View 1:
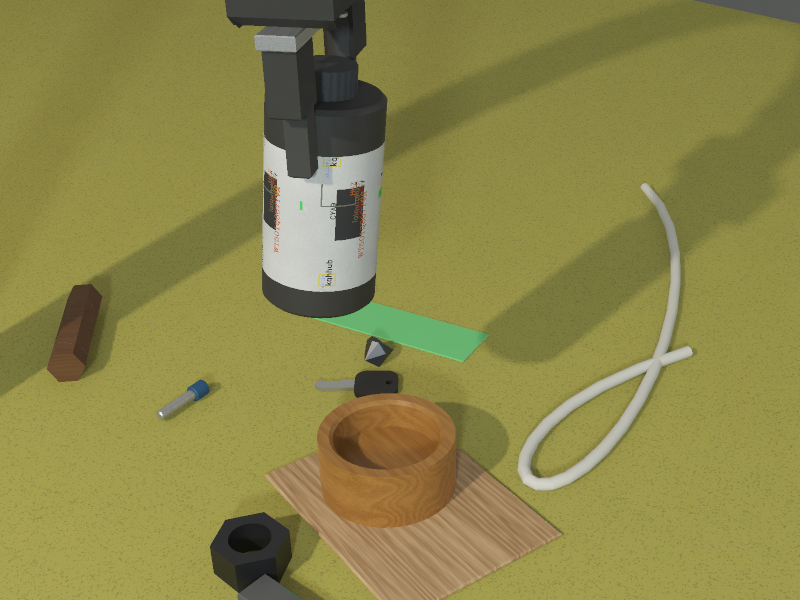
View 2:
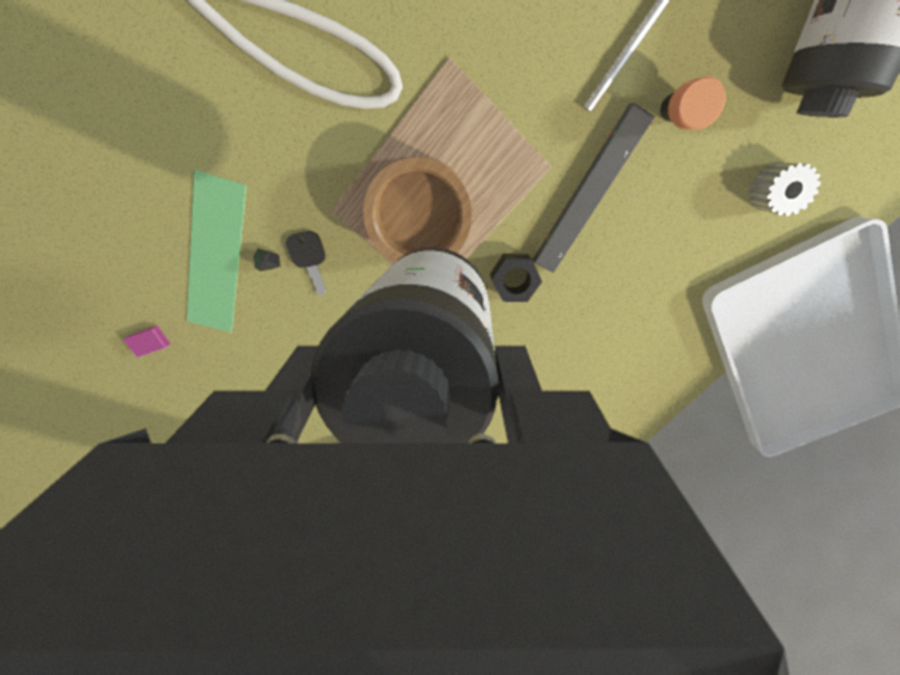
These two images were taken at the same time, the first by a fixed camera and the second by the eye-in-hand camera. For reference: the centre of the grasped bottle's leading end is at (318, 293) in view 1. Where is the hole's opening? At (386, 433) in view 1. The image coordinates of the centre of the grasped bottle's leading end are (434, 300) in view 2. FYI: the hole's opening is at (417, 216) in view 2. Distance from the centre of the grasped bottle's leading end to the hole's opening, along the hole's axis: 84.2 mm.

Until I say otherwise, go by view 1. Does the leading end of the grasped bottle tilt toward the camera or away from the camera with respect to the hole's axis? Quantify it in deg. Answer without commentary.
toward, 2°
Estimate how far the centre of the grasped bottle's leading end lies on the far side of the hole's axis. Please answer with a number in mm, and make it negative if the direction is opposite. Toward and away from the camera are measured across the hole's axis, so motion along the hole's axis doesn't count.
-4.1
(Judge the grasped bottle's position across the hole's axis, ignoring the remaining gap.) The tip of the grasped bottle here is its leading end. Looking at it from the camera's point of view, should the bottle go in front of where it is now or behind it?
behind
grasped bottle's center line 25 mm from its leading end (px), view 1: (320, 243)
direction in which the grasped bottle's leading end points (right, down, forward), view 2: [0.05, -0.34, 0.94]
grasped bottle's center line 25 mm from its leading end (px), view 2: (428, 316)
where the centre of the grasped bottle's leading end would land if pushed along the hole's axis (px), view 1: (330, 441)
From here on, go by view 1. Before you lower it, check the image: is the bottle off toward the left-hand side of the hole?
Yes
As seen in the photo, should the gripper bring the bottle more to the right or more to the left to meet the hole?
It should bring it more to the right.
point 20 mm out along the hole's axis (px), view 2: (415, 222)
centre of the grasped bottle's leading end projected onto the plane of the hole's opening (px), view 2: (437, 255)
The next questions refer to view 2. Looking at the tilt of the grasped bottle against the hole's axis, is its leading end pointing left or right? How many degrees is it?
right, 3°
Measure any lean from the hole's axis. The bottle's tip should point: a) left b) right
a
